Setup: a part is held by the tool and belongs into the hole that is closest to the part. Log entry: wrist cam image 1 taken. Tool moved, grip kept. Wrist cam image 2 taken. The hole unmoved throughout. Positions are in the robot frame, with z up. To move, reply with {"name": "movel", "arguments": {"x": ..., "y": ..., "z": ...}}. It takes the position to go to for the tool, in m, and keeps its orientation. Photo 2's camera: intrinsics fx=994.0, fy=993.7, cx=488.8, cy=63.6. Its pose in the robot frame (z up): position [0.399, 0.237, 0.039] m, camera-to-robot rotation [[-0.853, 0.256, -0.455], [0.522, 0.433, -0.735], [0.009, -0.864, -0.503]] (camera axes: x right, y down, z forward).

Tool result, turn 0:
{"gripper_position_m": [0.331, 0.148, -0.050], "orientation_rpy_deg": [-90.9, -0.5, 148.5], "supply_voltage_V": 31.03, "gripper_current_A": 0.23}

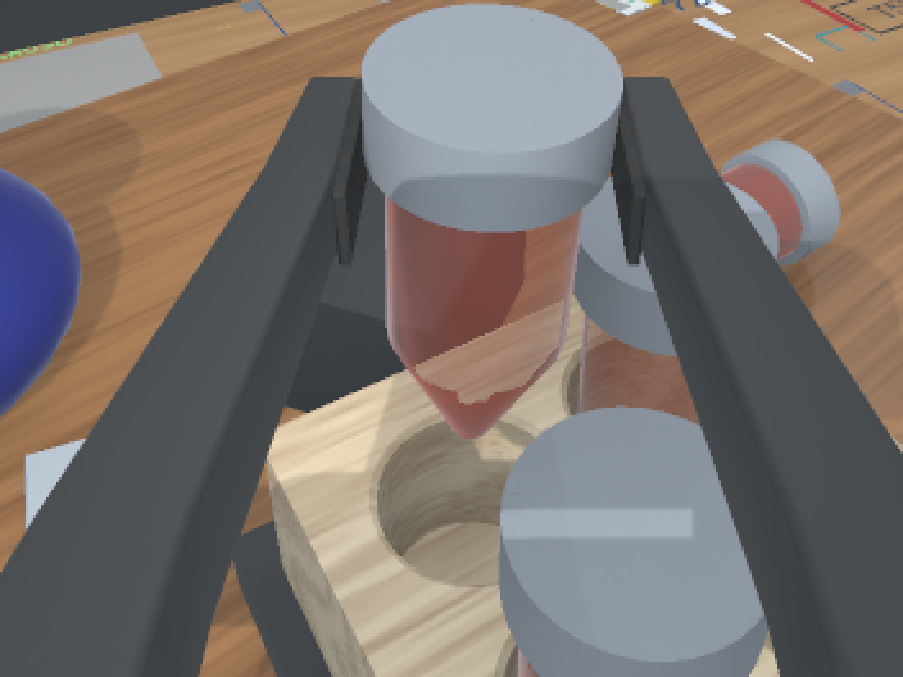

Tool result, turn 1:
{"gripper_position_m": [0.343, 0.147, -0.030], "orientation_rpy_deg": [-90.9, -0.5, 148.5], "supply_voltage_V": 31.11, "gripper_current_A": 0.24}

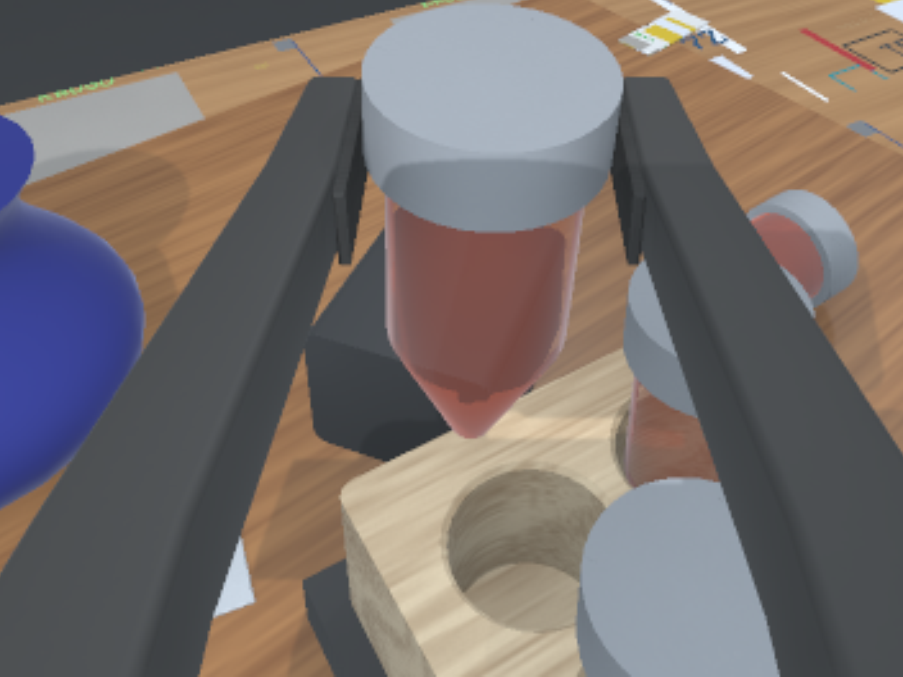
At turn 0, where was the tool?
[0.331, 0.148, -0.050]
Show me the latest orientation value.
[-90.9, -0.5, 148.5]
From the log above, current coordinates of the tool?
[0.343, 0.147, -0.030]
